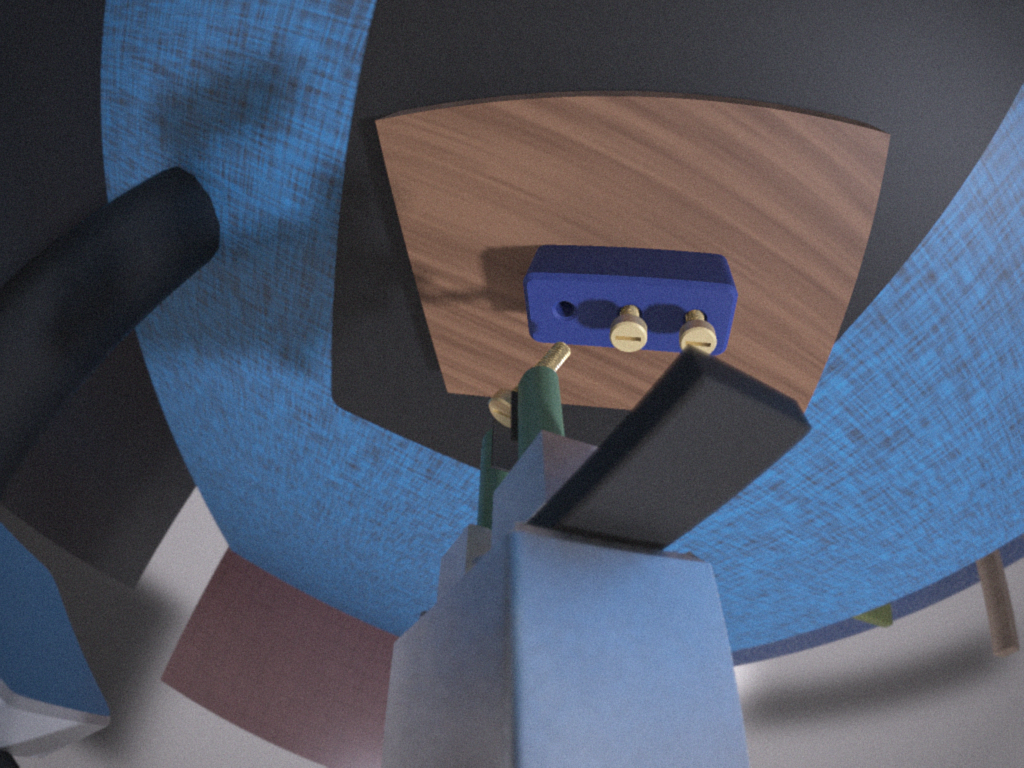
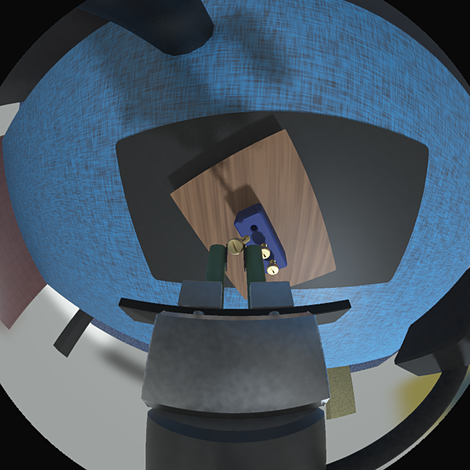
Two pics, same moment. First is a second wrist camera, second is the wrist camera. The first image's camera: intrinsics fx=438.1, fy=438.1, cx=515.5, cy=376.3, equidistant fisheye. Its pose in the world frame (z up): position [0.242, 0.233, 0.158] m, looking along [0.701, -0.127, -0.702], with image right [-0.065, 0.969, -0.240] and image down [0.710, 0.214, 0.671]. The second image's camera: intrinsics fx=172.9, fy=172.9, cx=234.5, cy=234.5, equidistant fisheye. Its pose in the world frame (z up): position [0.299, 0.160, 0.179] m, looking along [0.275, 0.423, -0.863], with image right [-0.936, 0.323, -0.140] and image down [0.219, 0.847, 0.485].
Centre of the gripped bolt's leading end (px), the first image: (562, 348)
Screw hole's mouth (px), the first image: (564, 310)
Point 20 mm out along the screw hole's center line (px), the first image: (553, 349)
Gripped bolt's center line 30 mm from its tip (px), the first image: (506, 411)
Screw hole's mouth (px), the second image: (253, 228)
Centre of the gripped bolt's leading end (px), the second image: (246, 238)
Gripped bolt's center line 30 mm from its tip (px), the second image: (235, 246)
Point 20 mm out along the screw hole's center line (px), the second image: (252, 239)
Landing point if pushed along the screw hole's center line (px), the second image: (247, 231)
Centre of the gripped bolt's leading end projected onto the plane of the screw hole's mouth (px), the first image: (568, 326)
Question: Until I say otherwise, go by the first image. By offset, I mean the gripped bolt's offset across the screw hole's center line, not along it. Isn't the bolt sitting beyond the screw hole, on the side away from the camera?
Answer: Yes
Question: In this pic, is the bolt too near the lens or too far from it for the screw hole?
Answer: Too far
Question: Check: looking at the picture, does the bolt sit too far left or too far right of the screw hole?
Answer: Too far right
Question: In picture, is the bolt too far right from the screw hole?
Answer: Yes
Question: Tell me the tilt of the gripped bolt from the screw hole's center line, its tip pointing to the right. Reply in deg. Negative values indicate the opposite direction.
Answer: +21
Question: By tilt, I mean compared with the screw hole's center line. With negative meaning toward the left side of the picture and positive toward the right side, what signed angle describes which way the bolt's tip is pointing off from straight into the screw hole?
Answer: +21°
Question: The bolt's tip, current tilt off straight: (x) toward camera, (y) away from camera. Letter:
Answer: x
